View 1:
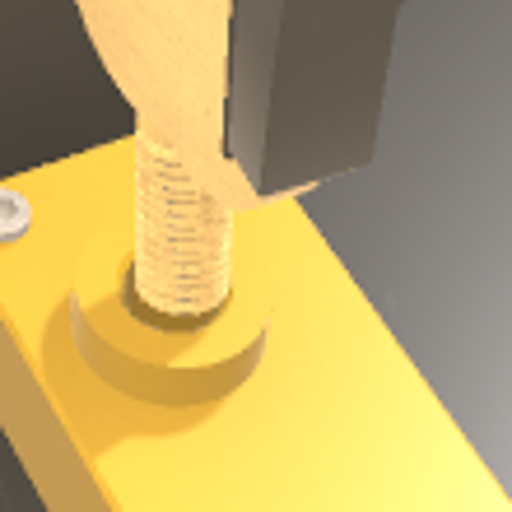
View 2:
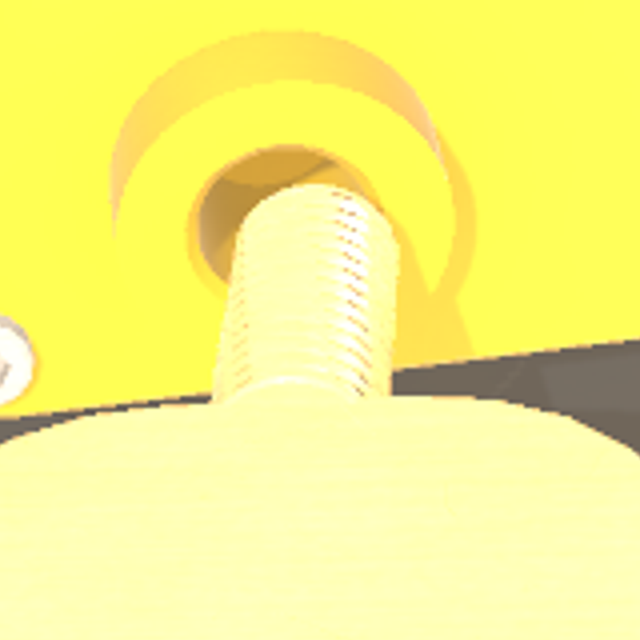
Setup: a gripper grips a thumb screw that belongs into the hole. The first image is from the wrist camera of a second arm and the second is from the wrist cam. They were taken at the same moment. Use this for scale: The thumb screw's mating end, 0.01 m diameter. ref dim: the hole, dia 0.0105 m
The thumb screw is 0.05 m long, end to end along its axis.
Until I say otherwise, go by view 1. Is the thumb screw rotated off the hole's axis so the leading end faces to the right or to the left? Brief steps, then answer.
Leading end at (182, 282)
30 mm back along its center line: (188, 51)
If it were straight, that would be at (209, 83)
The difference has a component of 25.6 px to the left
At about 10.71 px/mm, that's 25.6 / 10.71 = 2.4 mm
Its rear end leans asin(2.4 / 30) = 5° that way, so its leading end points to the right
Final answer: right
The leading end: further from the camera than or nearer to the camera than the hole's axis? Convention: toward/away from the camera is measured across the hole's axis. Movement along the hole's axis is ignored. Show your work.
View 1: leading end at (182, 282), hole at (173, 285)
View 2: leading end at (316, 252), hole at (285, 232)
Let g be the gap along the axis, d the offset away from view 1's camera, and s the offset to the right in view 1
s ≈ 0.8 mm
In view 1 it looks 0.4 mm out along the axis: 0.62 g + 0.79 d = 0.4
In view 2 it looks 1.5 mm out along the axis: 0.51 g - 0.54 d - 0.67 s = 1.5
Solving: g = 2.5 mm, d = -1.4 mm
Final answer: nearer
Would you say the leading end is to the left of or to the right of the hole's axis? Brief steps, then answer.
Leading end at (182, 282), hole at (173, 285)
Gap along the axis ≈ 2.5 mm
Pushed straight in, it lands at (179, 297)
Its miss has a component of 7.8 px to the right
Scale that way ≈ 9.85 px/mm
Offset = 7.8 / 9.85 = 0.8 mm
Final answer: right
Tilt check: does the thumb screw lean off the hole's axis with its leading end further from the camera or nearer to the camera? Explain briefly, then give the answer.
Leading end at (182, 282)
30 mm back along its center line: (188, 51)
If it were straight, that would be at (209, 83)
The difference has a component of 31.5 px further from the camera
At about 7.81 px/mm, that's 31.5 / 7.81 = 4.0 mm
Its rear end leans asin(4.0 / 30) = 8° that way, so its leading end points nearer to the camera
Final answer: nearer
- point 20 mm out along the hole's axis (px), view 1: (190, 158)
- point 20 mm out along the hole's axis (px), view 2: (318, 414)
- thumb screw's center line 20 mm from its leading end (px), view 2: (296, 439)
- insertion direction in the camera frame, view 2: [-0.06, -0.54, 0.84]
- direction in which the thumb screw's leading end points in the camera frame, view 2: [0.10, -0.54, 0.84]
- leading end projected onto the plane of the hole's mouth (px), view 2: (312, 231)
